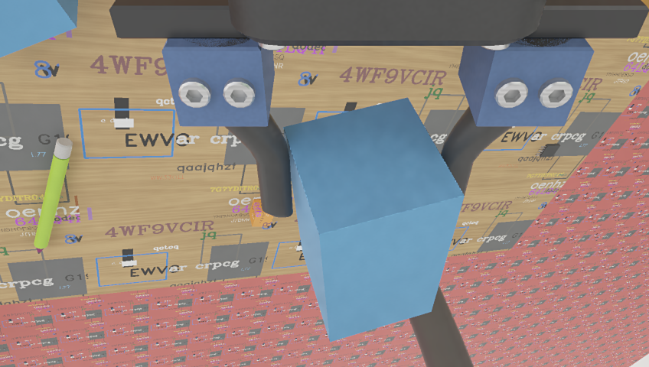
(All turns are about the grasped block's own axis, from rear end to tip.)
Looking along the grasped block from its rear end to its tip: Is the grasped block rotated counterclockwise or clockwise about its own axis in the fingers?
Counterclockwise
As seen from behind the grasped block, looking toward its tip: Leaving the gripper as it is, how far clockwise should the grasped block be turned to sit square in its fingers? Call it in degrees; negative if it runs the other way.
+16
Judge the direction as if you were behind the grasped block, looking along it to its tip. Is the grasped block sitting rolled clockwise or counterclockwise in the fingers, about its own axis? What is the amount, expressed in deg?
Counterclockwise, 16 degrees
